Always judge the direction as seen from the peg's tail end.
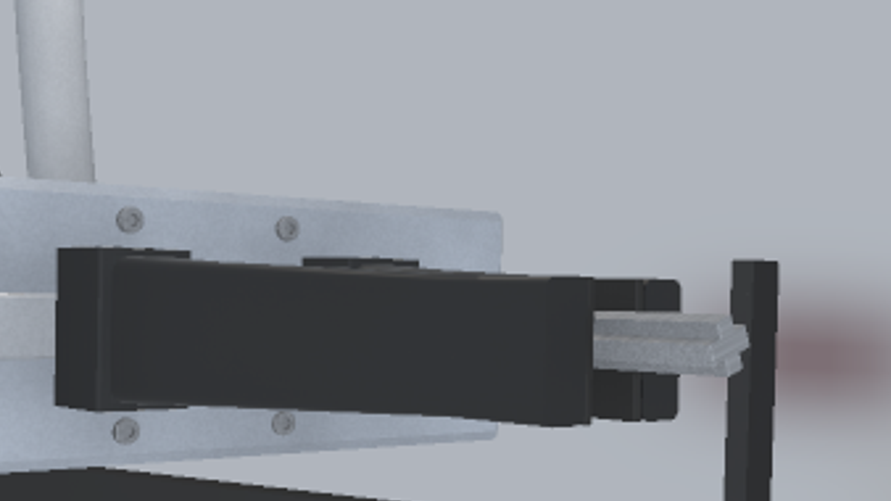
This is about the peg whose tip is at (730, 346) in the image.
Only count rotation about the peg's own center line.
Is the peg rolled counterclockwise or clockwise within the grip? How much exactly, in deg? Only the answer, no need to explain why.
clockwise, 20°

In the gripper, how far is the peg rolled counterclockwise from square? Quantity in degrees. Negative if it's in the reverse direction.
-20
